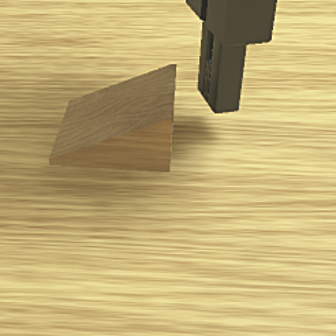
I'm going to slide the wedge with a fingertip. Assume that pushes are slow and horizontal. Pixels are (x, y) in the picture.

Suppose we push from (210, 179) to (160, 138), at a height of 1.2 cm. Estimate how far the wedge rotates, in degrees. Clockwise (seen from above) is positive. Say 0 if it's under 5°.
0
